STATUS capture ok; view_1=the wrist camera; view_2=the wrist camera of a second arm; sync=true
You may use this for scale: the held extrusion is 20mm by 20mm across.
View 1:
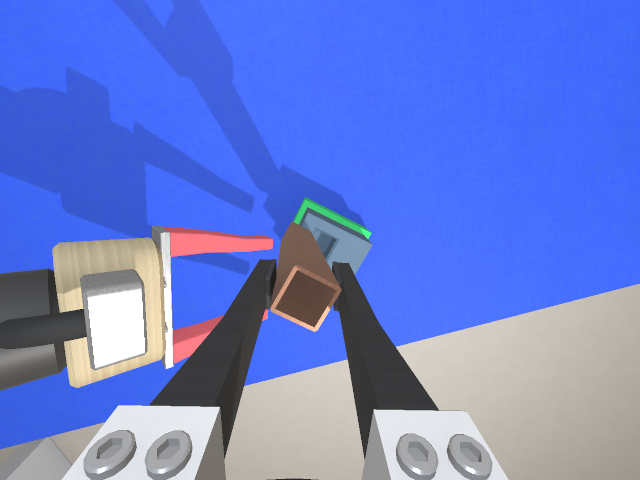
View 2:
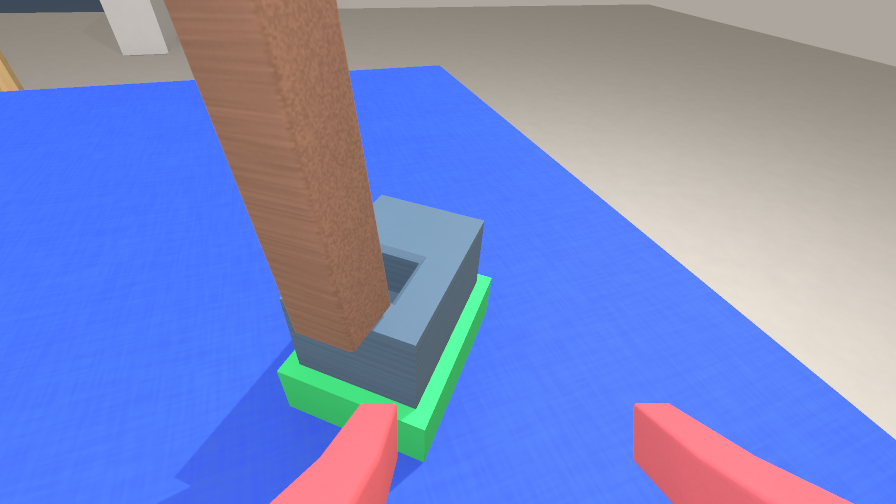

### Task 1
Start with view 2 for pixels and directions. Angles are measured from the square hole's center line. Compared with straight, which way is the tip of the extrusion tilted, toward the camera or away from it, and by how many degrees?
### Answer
Toward the camera, 4°
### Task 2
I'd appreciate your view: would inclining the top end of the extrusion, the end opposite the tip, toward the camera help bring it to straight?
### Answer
Yes
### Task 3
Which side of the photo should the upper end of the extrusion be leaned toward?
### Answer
The right.
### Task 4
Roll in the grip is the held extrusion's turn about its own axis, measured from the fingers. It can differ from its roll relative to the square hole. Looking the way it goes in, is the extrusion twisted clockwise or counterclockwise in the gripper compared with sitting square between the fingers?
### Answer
It's twisted clockwise in the gripper.
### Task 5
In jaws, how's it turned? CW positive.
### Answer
+27°
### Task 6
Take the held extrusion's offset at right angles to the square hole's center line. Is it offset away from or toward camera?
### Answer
Toward
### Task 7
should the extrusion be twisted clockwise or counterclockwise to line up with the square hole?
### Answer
counterclockwise
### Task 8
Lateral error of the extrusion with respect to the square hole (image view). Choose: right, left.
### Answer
Left
